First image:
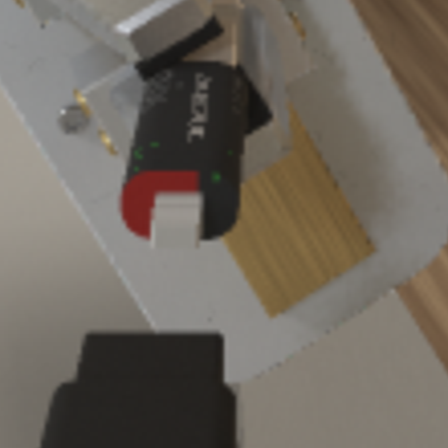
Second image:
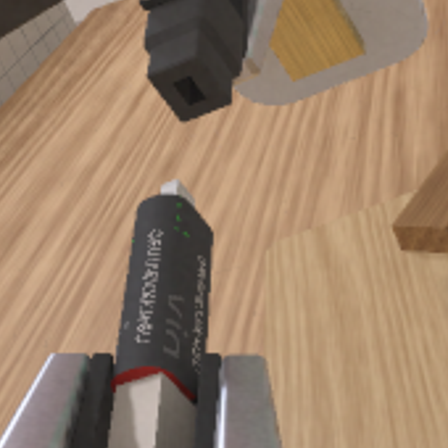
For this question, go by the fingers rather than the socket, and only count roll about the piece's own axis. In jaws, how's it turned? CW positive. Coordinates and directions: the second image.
-28°
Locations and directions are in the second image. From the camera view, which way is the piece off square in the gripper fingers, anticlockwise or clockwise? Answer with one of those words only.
anticlockwise
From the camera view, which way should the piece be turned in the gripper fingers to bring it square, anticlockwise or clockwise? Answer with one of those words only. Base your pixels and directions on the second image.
clockwise
